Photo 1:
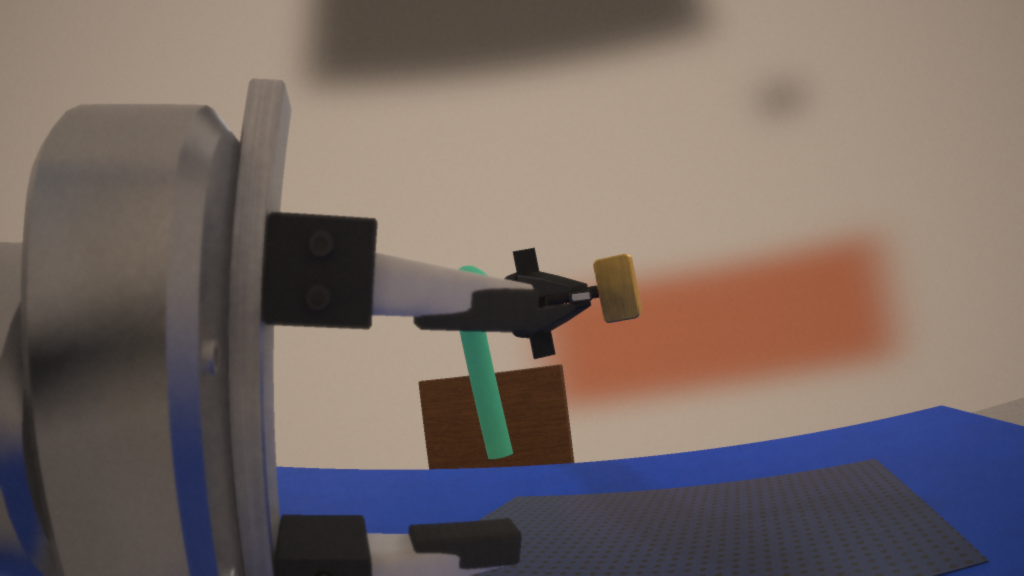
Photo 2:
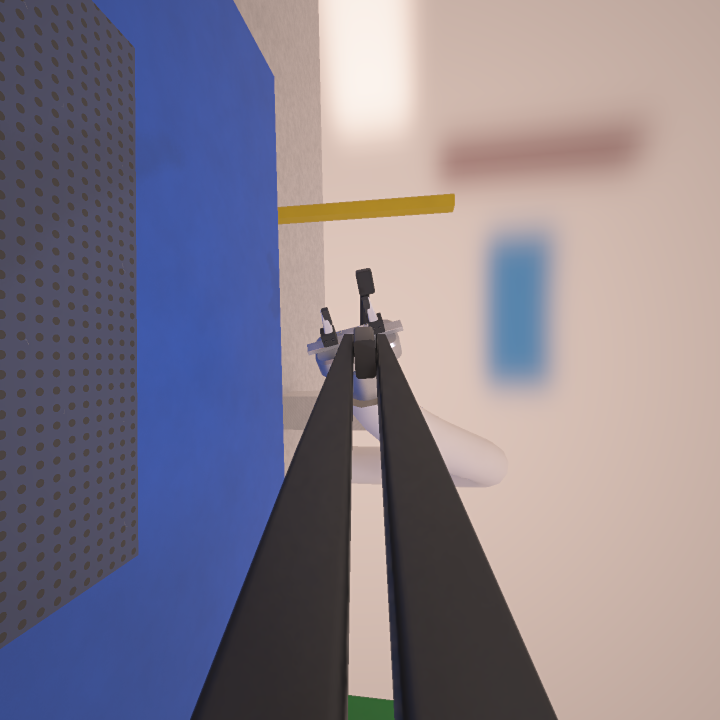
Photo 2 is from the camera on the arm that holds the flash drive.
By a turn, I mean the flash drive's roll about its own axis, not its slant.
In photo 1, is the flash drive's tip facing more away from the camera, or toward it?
Toward
